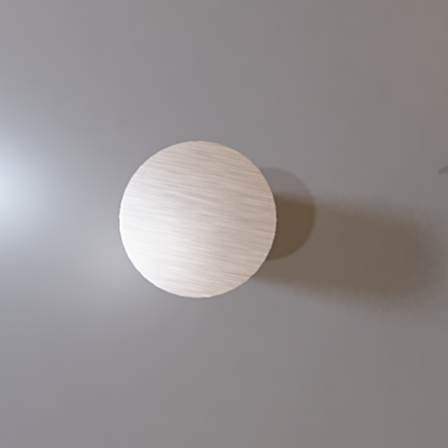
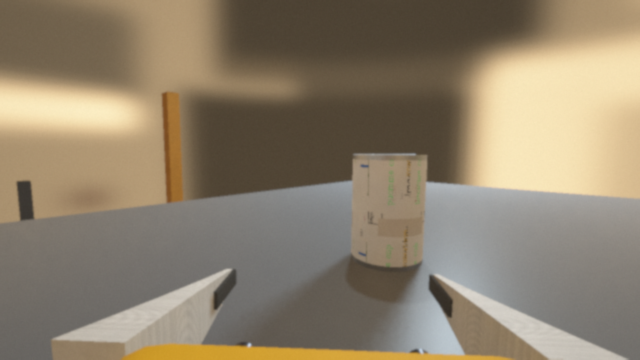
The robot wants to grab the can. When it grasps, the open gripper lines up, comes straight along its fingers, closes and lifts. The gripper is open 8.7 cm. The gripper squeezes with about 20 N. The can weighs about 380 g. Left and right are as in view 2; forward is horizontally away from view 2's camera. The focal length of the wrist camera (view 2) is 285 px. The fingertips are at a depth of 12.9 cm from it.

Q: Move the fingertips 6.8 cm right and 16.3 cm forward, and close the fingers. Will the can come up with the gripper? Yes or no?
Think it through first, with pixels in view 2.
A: Open fingertips: [348, 207] and [434, 209]
Their height above the table: 5.5 cm
Way in: clear.
The fingers overlap it by 2.8 cm from their tips.
Width at the pads: 7.0 cm
Once gripped, the pads press on it about 15° from head-on.
Weight: about 380 g
Center of mass: [387, 207]
The pads can hold that.
Answer: Yes

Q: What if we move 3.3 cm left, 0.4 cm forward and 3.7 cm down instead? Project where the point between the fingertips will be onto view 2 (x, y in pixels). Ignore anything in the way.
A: [260, 347]

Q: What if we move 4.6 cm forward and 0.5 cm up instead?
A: [328, 237]

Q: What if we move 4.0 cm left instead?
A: [243, 278]

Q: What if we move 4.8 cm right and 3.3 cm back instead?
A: [475, 323]

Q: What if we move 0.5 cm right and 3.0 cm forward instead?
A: [338, 255]
